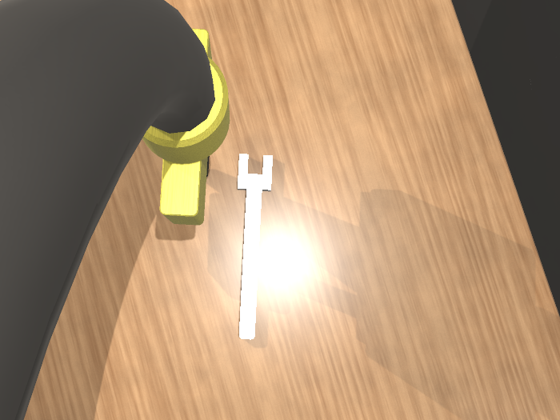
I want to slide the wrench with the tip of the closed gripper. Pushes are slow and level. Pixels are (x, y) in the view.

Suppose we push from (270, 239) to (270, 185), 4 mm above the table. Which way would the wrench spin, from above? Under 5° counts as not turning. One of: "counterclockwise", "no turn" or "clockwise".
no turn
